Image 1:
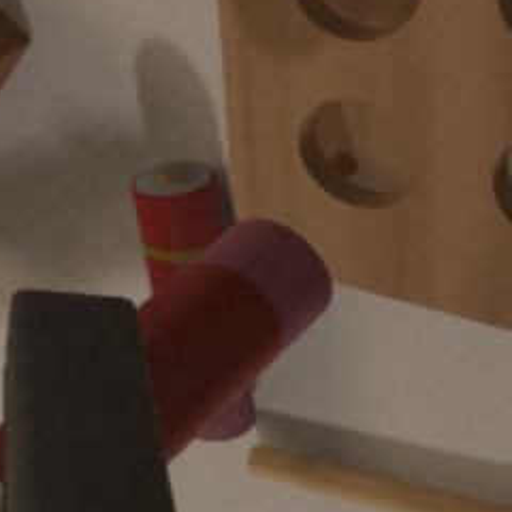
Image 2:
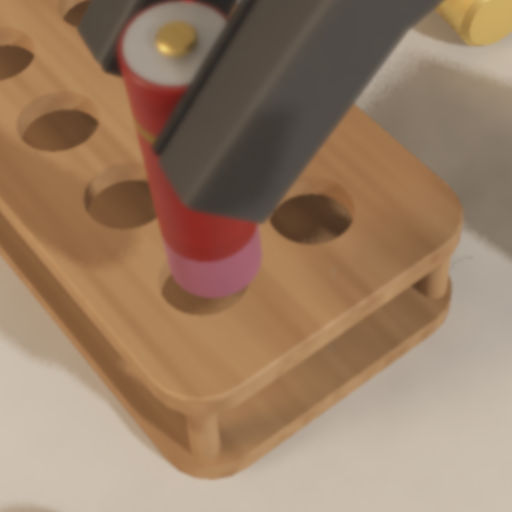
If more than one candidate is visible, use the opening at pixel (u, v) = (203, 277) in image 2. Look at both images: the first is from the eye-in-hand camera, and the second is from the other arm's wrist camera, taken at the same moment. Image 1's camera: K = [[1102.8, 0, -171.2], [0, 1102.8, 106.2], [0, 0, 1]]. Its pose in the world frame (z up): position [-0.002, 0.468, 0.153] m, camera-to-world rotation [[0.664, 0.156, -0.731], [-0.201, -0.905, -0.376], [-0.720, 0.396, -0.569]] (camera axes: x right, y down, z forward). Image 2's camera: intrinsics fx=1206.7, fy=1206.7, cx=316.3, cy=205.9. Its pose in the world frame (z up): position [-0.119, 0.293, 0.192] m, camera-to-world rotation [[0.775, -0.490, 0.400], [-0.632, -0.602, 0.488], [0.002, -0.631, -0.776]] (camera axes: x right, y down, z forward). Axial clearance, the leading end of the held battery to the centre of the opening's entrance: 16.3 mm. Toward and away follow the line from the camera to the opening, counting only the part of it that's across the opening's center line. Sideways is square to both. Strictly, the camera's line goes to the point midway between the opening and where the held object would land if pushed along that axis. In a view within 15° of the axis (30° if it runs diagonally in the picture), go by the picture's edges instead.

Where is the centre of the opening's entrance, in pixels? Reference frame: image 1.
(357, 154)

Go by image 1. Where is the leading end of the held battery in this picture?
(278, 267)

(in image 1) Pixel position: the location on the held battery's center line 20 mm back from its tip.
(180, 357)

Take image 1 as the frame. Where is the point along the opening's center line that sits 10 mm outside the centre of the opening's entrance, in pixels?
(320, 189)

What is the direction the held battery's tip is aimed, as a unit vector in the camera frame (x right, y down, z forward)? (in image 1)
[0.76, -0.44, 0.48]

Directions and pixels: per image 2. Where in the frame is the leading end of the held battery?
(215, 257)

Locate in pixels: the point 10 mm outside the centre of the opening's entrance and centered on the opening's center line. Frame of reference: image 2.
(199, 241)

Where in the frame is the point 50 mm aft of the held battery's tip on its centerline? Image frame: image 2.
(177, 42)

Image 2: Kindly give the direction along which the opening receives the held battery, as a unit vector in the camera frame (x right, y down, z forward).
[0.00, 0.63, 0.78]

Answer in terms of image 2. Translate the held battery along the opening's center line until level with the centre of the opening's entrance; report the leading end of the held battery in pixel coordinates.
(221, 317)

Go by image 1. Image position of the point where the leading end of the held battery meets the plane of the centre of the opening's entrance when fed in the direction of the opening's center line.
(339, 207)

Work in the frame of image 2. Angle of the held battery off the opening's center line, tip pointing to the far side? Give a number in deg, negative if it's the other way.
6

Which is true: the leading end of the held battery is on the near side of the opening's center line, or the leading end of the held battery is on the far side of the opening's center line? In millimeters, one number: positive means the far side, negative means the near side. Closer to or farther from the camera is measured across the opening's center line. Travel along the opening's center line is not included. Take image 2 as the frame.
-8

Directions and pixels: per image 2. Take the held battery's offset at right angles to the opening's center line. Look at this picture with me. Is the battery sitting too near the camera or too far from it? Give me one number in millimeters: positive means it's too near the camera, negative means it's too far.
+8 mm

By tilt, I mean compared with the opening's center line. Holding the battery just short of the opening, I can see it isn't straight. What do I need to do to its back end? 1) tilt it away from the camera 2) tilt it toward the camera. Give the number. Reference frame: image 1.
2

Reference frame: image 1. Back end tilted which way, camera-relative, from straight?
Away from the camera.
